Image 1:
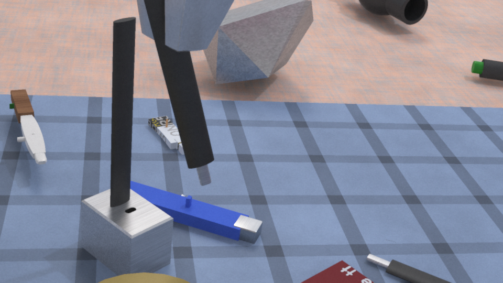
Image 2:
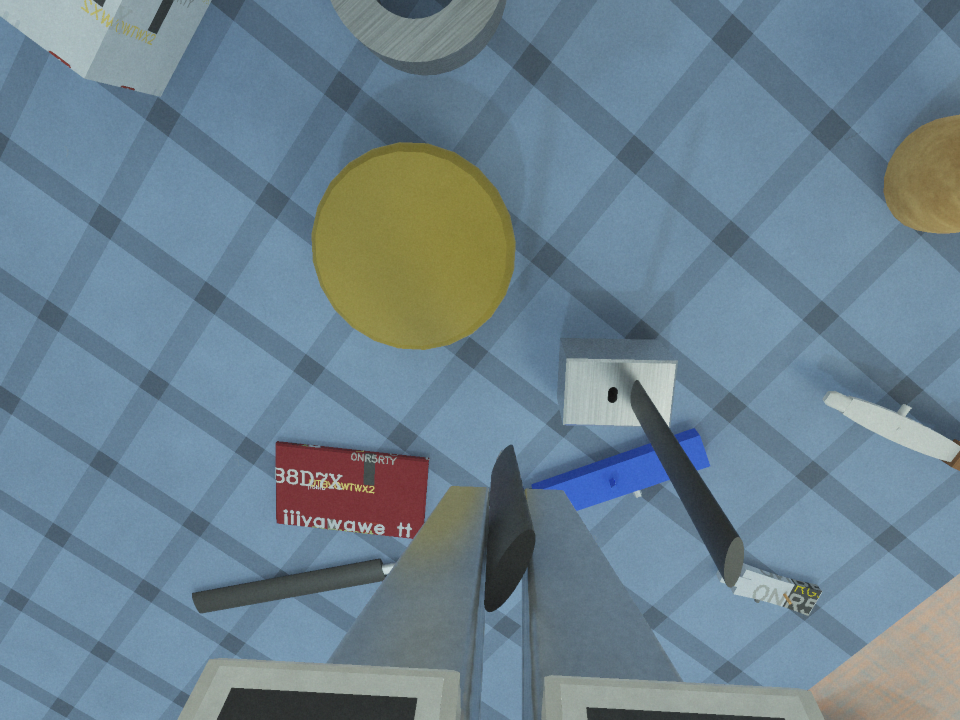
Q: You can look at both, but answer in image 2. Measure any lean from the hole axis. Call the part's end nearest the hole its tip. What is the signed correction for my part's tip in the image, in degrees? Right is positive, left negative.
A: 5°

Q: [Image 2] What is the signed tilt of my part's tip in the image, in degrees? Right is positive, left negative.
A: -5°

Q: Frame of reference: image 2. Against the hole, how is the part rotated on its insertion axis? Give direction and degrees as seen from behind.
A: Clockwise 28°

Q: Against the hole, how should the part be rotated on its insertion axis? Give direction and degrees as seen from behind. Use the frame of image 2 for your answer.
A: Anticlockwise 28°

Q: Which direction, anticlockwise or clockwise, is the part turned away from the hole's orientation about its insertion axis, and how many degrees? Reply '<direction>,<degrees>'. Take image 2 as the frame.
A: clockwise,28

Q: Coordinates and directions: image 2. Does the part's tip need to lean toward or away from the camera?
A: It needs to lean toward the camera.

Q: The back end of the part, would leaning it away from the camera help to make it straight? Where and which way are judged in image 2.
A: Yes

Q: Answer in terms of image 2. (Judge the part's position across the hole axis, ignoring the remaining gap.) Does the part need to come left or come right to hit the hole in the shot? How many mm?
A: Right, 30 mm

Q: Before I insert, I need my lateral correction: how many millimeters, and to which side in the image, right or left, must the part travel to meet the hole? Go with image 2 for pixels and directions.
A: 30 mm, right

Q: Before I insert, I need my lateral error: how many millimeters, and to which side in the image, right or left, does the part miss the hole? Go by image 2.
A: 30 mm, left

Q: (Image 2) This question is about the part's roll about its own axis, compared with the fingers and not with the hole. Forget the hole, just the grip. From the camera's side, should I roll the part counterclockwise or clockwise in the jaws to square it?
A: counterclockwise
